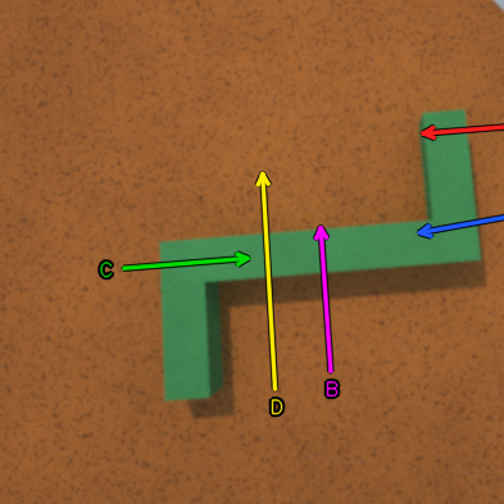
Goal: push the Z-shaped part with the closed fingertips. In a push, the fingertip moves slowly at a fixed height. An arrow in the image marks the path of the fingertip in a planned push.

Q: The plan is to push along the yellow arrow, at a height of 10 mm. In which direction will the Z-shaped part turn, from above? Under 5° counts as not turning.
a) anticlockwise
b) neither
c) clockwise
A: c
